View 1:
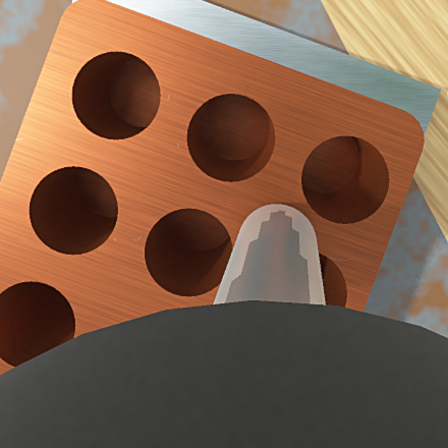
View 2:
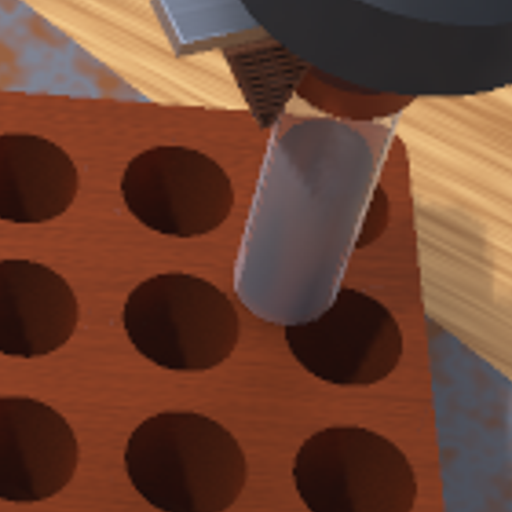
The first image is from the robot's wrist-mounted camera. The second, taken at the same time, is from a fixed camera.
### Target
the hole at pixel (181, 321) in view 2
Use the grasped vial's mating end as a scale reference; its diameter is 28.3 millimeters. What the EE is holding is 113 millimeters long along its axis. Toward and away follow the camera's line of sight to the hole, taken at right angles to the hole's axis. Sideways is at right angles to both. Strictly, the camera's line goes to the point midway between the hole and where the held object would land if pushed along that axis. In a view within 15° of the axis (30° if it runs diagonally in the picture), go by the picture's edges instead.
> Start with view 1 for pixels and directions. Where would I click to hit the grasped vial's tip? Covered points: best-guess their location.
(277, 242)
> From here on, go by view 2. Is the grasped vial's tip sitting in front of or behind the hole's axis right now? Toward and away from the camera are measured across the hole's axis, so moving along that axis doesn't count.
Behind
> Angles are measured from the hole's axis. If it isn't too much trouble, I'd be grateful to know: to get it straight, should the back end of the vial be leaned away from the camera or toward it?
Away
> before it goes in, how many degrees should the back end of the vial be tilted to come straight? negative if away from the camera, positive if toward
-3.5°
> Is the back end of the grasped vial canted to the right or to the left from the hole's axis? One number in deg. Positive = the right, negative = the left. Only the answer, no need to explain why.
-3.9
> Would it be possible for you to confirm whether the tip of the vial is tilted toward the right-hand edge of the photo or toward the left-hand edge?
It is tilted toward the right-hand edge.
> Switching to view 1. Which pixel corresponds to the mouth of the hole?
(188, 252)
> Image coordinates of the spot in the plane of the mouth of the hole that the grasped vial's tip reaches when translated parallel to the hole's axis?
(277, 241)
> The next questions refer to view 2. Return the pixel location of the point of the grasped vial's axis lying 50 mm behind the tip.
(315, 184)
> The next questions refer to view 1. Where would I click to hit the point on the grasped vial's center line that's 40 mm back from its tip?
(272, 287)
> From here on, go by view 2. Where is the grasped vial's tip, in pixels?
(284, 283)
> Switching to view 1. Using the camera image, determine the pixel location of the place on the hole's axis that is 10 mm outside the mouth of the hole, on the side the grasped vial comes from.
(185, 262)
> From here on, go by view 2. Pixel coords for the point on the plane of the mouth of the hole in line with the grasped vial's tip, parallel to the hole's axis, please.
(283, 285)
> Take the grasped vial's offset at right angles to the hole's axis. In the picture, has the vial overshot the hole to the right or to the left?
It has overshot to the right.
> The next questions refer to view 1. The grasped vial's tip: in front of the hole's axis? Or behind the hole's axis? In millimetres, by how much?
In front, 6.8 mm
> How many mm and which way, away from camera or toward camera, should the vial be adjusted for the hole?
6.8 mm away from the camera.
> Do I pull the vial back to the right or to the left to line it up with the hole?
left
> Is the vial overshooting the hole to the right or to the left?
right
